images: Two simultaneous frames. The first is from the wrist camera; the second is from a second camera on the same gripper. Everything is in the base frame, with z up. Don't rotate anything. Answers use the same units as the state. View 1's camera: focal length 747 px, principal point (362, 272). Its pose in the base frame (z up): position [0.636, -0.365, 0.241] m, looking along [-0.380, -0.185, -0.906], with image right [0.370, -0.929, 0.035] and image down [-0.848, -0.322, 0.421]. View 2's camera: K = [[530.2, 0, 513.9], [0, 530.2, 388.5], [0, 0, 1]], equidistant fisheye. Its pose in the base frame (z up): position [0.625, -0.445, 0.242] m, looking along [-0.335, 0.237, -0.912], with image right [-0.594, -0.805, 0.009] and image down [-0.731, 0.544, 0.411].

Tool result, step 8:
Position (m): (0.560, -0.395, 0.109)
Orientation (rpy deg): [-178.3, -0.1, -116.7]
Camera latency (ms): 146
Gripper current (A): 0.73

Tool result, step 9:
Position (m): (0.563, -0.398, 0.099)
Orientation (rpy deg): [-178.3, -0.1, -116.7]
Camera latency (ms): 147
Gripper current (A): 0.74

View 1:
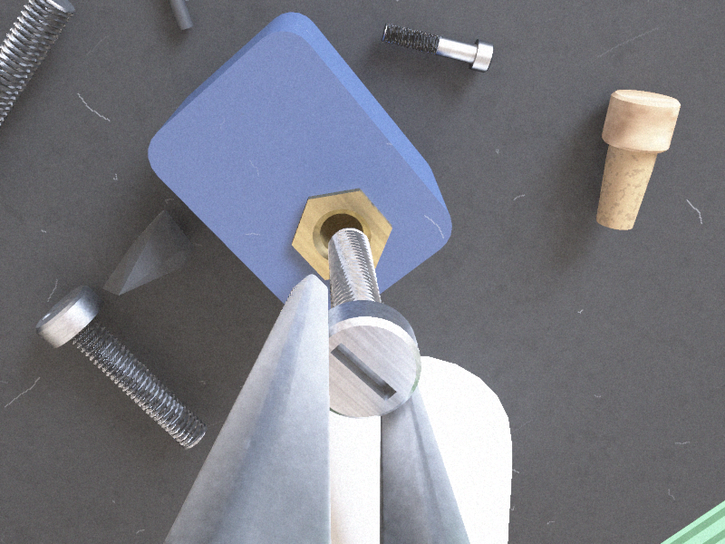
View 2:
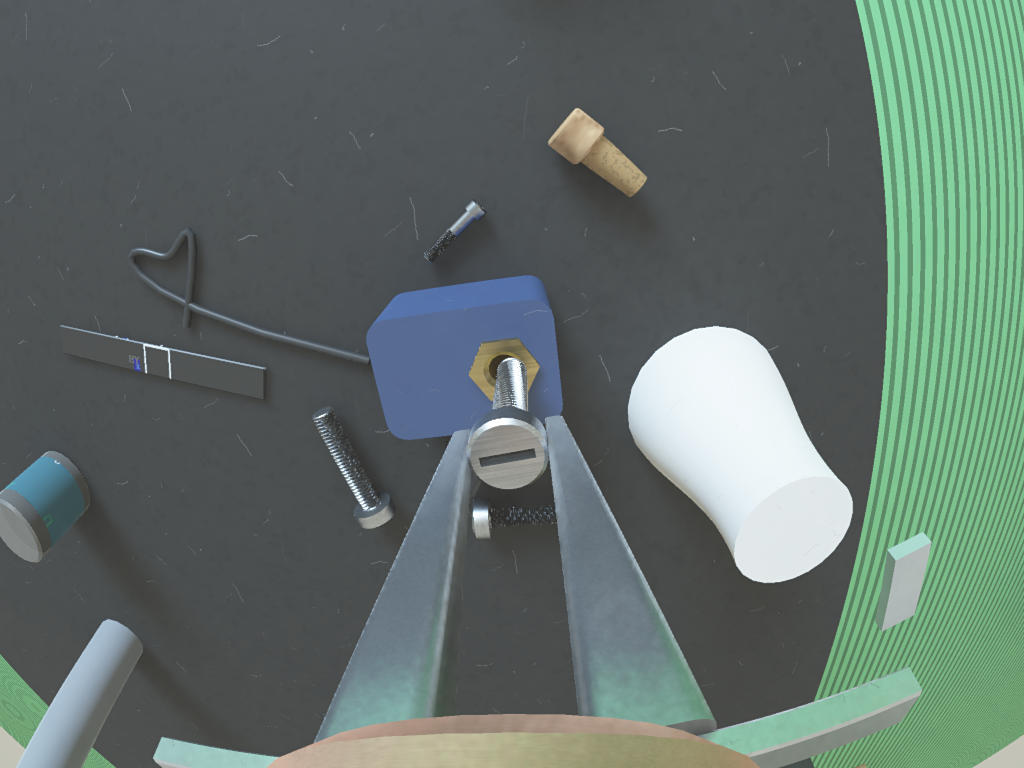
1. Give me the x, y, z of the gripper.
(0.563, -0.398, 0.099)
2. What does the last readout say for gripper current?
0.74 A
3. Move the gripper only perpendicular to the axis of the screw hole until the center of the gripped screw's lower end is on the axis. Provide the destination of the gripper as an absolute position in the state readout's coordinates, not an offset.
(0.565, -0.395, 0.099)
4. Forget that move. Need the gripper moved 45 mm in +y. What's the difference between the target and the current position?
(0.000, 0.045, 0.000)
